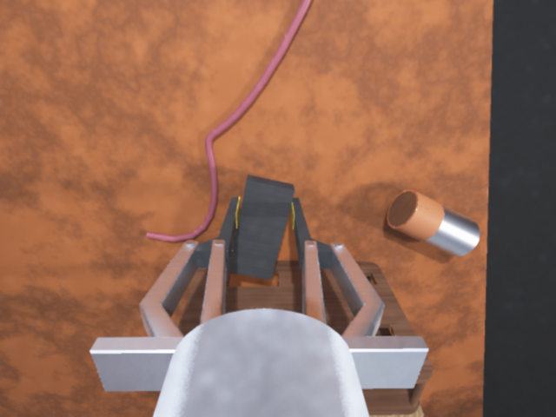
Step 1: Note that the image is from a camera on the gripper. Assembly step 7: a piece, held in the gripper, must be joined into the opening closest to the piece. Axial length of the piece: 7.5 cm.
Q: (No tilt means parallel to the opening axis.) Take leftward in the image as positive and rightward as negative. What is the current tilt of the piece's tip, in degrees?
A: 12°
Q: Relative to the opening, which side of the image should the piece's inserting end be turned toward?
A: Right
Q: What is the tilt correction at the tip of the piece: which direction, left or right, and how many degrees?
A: Right, 12°
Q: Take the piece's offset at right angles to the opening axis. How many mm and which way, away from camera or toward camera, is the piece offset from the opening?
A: 5.5 mm toward the camera.
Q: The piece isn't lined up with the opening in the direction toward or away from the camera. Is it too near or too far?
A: Too near
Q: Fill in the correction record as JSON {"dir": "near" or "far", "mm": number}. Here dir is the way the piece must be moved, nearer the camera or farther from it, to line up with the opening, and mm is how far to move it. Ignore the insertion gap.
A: {"dir": "far", "mm": 5.5}
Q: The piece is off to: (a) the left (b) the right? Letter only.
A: a
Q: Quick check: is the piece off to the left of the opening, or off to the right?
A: It's off to the left.
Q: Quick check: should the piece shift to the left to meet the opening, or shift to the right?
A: It should shift to the right.
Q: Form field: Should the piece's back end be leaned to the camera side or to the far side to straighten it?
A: The back end should be leaned 5° to the camera side.
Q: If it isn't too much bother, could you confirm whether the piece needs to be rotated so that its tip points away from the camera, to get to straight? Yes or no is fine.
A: Yes
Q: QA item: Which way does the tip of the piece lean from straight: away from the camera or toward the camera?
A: The tip leans 5° toward the camera.
